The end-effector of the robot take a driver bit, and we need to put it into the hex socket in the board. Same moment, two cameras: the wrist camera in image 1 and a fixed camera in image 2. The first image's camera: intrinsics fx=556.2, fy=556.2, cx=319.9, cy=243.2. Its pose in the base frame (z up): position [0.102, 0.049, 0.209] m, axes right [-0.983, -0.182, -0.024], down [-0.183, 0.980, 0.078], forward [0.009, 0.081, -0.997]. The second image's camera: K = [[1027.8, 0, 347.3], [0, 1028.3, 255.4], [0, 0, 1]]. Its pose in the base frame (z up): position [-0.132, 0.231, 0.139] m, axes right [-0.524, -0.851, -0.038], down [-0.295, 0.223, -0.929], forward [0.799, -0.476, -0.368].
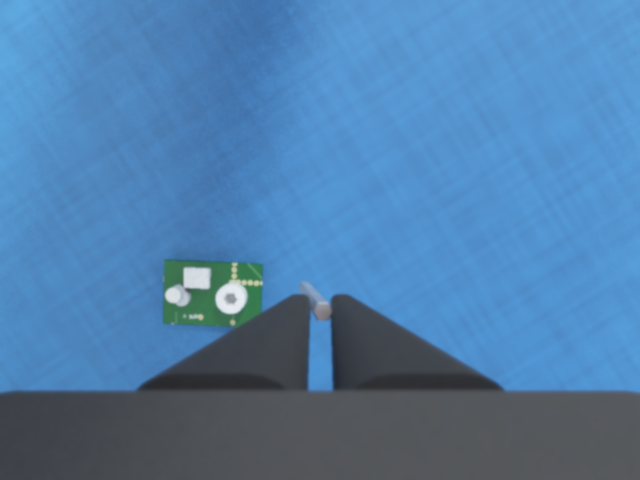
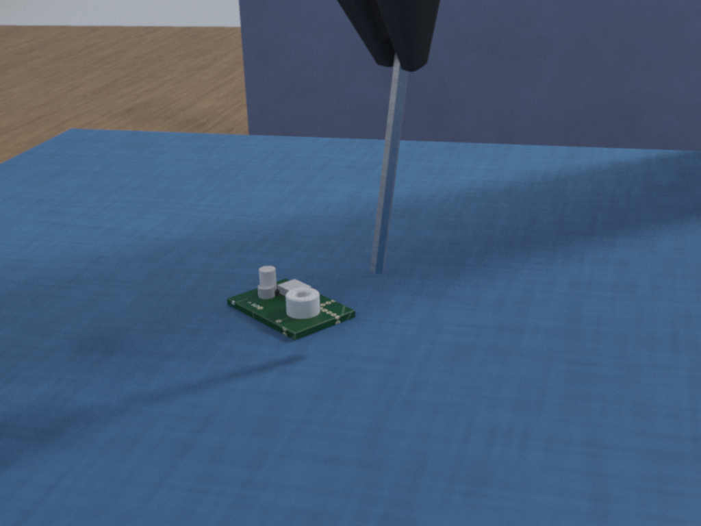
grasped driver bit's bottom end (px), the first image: (304, 287)
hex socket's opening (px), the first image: (230, 299)
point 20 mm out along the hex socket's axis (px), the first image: (218, 310)
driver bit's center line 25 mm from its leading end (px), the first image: (308, 293)
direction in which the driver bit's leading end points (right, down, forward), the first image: [-0.08, 0.01, 1.00]
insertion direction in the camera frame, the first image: [0.02, -0.08, 1.00]
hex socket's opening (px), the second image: (302, 293)
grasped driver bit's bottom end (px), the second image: (377, 271)
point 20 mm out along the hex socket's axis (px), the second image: (298, 234)
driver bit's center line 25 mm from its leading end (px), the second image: (386, 192)
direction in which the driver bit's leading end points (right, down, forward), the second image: [-0.10, 0.92, 0.39]
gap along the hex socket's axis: 13.3 mm
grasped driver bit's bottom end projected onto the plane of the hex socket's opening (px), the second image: (378, 312)
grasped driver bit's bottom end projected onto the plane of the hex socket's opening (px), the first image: (306, 281)
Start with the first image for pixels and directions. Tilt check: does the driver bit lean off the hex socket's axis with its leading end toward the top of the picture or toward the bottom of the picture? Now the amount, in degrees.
4.9 deg down
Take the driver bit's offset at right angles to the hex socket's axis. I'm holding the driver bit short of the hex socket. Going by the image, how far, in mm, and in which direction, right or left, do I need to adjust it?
27.7 mm, left
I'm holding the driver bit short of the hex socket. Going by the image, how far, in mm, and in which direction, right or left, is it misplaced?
27.7 mm, right
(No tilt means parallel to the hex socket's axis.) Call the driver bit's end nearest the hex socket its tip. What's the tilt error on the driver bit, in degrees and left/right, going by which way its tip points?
6.2° left
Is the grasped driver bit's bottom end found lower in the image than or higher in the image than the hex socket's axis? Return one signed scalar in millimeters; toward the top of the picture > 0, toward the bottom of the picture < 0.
6.8
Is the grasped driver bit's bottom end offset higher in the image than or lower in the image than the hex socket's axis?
higher
